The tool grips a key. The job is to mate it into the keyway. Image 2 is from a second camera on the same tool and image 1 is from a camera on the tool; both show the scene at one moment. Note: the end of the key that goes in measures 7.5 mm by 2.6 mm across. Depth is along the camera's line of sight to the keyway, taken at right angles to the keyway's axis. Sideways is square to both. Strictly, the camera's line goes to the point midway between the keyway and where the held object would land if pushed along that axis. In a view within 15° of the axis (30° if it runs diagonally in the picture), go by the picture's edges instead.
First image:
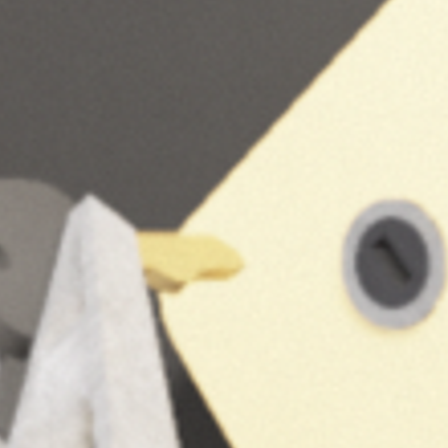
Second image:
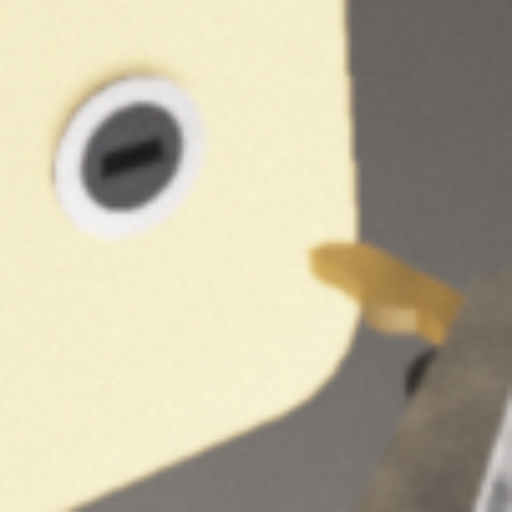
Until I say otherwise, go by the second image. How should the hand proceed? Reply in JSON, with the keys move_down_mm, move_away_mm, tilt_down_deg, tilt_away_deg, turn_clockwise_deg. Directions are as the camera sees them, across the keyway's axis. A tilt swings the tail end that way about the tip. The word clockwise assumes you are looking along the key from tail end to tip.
{"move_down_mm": 0.1, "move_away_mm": 0.0, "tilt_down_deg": 0, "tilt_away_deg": 0, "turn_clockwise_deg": 0}
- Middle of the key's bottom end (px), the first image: [236, 264]
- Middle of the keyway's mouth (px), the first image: [391, 262]
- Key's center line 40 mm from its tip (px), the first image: [19, 266]
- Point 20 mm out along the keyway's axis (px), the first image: [315, 263]
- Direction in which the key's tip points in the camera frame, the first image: [0.59, 0.22, 0.78]
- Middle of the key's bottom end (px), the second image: [317, 256]
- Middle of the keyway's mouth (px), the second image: [132, 157]
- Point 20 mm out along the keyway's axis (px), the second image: [224, 206]
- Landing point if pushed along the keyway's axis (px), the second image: [132, 156]
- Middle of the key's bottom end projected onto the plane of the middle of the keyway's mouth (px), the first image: [391, 262]
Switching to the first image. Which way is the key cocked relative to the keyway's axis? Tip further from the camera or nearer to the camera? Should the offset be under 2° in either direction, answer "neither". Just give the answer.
neither
